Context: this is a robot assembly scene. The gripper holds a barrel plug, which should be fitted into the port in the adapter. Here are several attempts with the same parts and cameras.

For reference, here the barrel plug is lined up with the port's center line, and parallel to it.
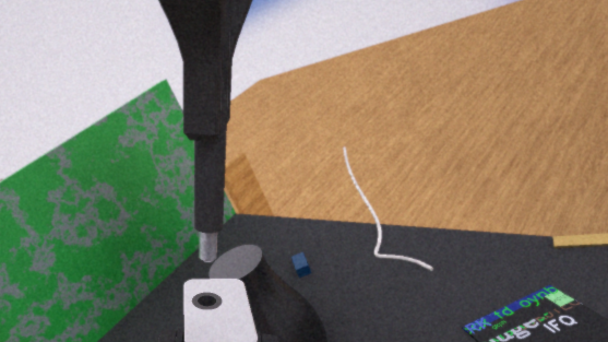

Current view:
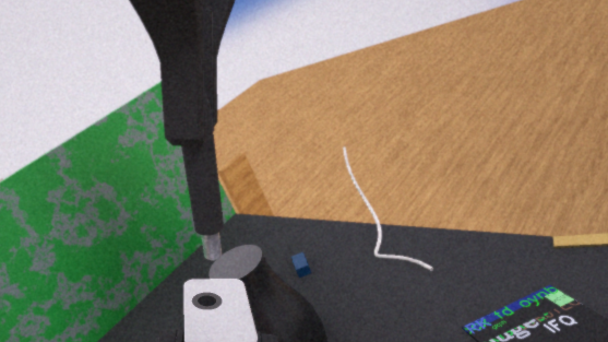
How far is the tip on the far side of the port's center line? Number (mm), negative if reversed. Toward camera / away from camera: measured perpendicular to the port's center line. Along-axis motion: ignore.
-0.3

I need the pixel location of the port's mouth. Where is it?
[207, 300]

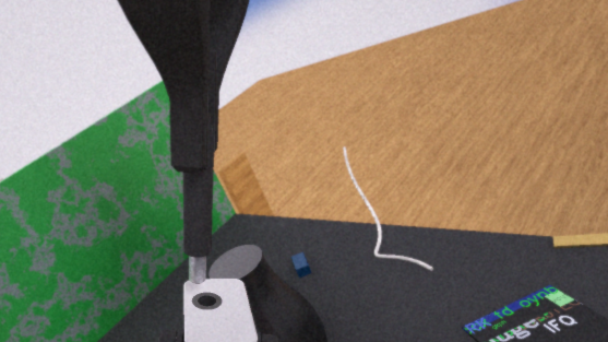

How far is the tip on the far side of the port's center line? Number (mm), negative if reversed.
+0.7

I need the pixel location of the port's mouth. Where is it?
[207, 300]

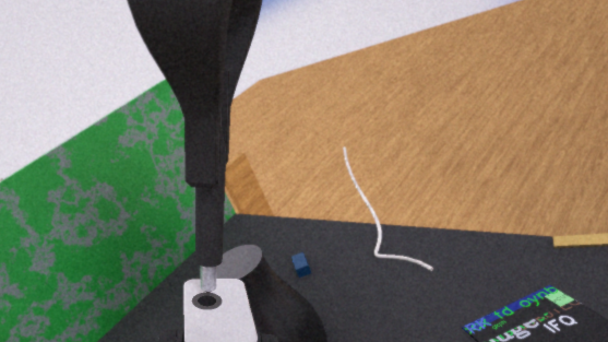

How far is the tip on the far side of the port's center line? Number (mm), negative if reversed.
+2.9

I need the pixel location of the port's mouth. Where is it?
[207, 300]

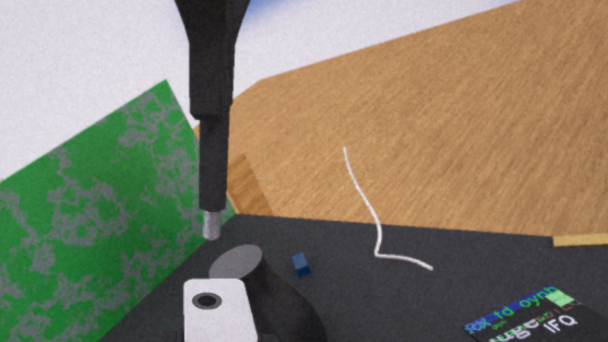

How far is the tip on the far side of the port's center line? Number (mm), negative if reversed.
+8.1

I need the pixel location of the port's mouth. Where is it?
[207, 300]

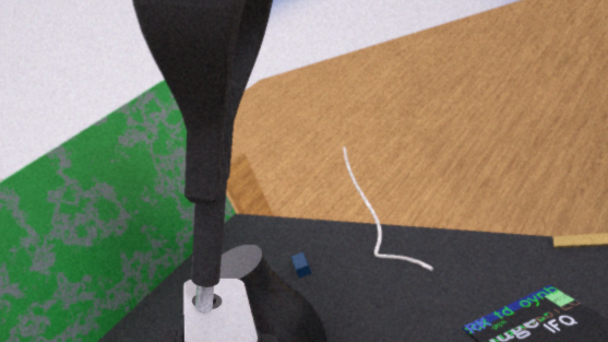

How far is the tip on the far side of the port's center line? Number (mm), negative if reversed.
-5.3

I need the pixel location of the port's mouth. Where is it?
[207, 300]

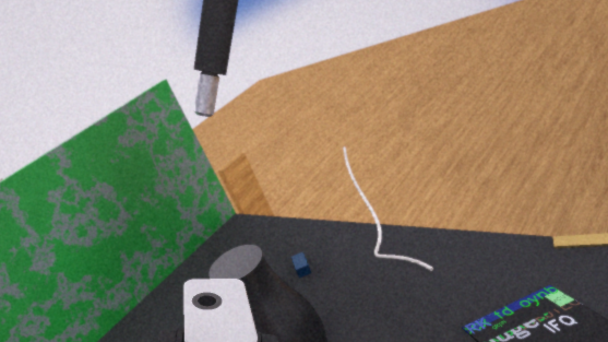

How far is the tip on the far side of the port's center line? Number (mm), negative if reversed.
+1.7

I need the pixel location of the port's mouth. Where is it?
[207, 300]

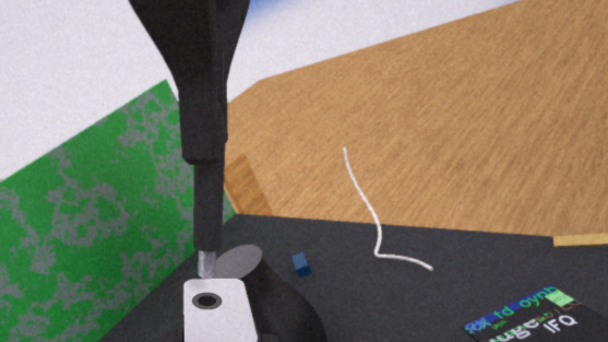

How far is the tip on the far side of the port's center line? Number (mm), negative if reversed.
0.0

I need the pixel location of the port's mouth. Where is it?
[207, 300]
